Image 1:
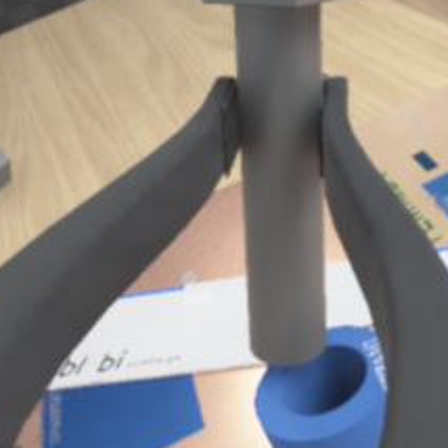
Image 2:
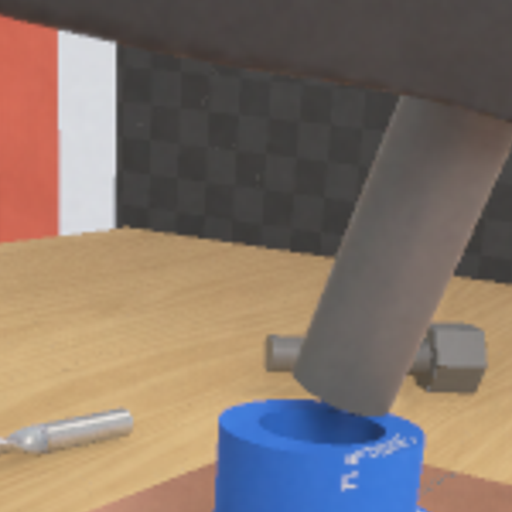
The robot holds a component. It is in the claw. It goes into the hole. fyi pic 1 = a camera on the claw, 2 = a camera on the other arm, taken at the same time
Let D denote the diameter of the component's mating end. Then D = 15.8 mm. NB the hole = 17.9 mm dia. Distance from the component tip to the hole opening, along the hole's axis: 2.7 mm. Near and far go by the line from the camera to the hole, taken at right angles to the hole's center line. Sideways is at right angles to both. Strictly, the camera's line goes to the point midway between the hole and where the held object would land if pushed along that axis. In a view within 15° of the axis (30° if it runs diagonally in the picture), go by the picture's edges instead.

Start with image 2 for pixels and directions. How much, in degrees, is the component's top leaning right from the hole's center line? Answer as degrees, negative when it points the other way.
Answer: 17

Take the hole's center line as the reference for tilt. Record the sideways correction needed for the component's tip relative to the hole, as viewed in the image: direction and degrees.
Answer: Right, 17°

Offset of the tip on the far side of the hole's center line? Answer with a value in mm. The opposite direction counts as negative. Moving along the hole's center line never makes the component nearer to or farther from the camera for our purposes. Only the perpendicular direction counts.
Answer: 12.0

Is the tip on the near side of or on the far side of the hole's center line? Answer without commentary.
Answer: far side

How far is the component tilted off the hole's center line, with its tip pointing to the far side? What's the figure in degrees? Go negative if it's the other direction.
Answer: 8
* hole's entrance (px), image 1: (323, 379)
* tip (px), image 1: (288, 342)
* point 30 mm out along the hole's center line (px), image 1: (271, 258)
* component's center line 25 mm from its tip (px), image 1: (284, 232)
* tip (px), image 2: (341, 388)
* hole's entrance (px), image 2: (322, 426)
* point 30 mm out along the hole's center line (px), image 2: (343, 198)
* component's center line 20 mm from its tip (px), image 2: (395, 262)
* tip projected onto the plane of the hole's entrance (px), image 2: (339, 406)
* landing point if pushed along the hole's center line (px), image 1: (292, 351)

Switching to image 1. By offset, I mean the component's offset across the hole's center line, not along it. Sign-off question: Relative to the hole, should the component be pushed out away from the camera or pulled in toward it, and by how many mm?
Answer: In toward the camera, 11.7 mm
